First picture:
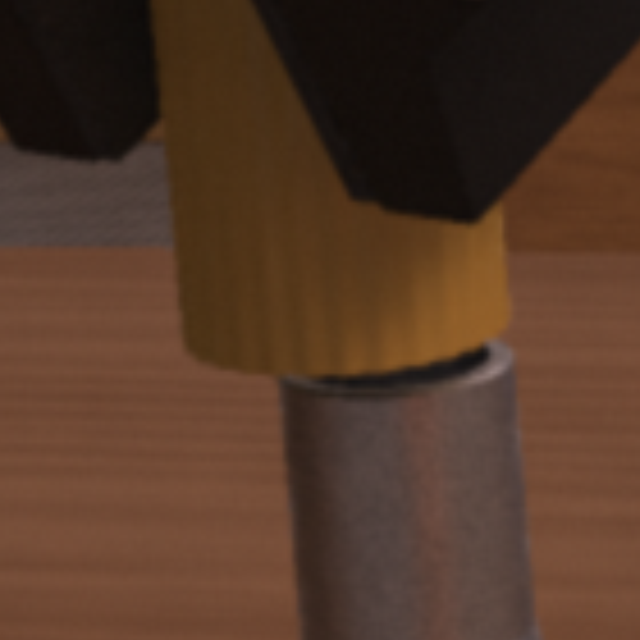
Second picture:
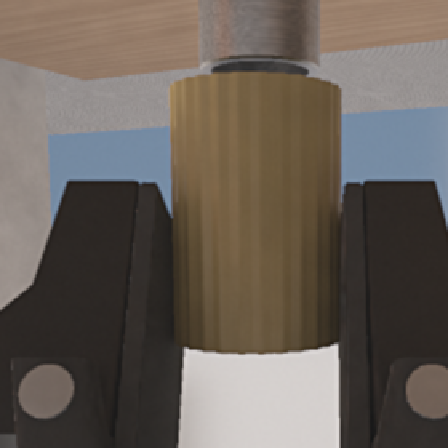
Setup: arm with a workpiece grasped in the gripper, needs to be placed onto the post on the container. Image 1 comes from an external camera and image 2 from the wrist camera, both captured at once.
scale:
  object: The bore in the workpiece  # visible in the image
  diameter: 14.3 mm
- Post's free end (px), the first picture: [394, 360]
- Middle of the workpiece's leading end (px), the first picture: [346, 329]
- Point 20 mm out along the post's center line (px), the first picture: [364, 14]
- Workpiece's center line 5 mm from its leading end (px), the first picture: [338, 243]
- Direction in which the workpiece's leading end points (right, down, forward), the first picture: [0.09, 0.99, 0.09]
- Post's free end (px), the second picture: [260, 72]
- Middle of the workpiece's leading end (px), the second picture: [256, 90]
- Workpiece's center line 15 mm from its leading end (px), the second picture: [257, 230]
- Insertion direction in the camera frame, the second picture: [0.00, -0.99, -0.11]
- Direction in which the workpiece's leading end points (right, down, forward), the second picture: [0.00, -0.99, -0.11]
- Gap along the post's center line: 2.7 mm
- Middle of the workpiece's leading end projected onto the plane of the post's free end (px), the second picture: [255, 64]
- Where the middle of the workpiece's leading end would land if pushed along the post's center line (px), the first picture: [350, 377]
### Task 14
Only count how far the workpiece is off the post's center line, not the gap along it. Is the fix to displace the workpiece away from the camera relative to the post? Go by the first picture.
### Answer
Yes
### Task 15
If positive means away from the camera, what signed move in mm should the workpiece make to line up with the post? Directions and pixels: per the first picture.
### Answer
+2.8 mm
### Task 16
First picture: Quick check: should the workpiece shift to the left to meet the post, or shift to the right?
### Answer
It should shift to the right.
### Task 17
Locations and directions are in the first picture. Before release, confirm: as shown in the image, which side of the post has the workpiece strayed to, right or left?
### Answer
Left
